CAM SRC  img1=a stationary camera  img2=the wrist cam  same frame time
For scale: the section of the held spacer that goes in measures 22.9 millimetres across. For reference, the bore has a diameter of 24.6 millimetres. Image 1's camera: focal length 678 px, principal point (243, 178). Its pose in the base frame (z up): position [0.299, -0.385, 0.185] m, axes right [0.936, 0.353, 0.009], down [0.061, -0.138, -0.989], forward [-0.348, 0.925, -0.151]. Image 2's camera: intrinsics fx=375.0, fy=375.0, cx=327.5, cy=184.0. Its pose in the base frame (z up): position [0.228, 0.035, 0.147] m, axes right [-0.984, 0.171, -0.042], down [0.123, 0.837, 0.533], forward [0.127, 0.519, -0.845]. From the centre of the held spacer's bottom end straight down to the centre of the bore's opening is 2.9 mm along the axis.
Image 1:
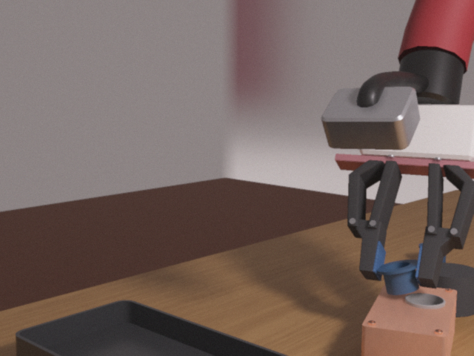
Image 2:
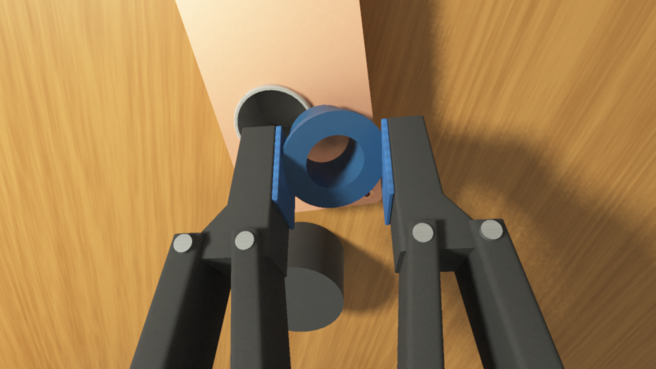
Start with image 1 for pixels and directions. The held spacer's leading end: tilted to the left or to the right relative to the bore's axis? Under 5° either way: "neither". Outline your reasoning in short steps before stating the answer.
Leading end at (403, 289)
10 mm back along its center line: (400, 276)
If it were straight, that would be at (403, 276)
The difference has a component of 3.6 px to the left
At about 1.46 px/mm, that's 3.6 / 1.46 = 2.5 mm
Its tail end leans asin(2.5 / 10) = 14° that way, so its leading end points to the right
Answer: Right
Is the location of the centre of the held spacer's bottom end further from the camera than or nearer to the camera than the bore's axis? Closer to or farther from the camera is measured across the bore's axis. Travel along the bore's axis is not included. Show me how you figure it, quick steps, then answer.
Image 1: leading end at (403, 289), bore at (425, 299)
Image 2: leading end at (323, 138), bore at (274, 126)
Let g be the gap along the axis, d the offset away from image 1's camera, and s the offset to the right in image 1
s ≈ -15.1 mm
In image 1 it looks 4.9 mm out along the axis: 0.95 g + 0.31 d = 4.9
In image 2 it looks 16.1 mm across the axis (right is positive): 0.64 d - 0.77 s = 16.1
Solving: g = 2.9 mm, d = 7.0 mm
Answer: Further
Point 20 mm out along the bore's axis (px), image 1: (426, 271)
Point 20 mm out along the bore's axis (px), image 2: (263, 154)
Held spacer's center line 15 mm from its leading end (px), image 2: (333, 158)
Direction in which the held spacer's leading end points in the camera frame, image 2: [-0.20, -0.49, 0.85]
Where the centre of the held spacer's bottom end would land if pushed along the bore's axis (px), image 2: (324, 134)
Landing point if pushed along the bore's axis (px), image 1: (402, 294)
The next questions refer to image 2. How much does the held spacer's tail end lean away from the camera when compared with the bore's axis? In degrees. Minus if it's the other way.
-6
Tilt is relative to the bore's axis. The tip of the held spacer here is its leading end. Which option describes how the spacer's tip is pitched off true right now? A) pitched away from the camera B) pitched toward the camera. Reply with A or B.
A
